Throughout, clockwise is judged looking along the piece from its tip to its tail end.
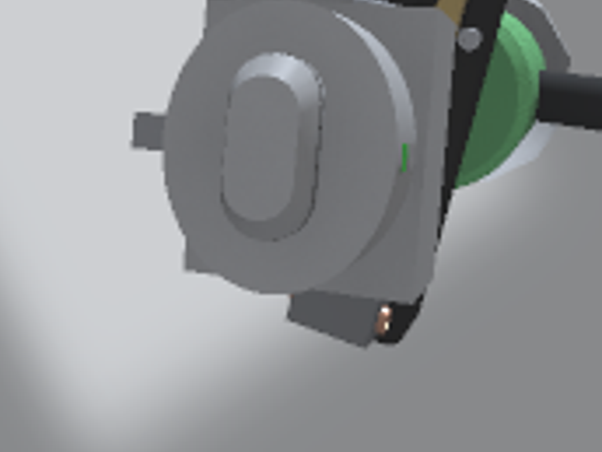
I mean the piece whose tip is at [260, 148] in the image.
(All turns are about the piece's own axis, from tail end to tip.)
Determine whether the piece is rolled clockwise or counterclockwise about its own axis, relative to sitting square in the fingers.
counterclockwise
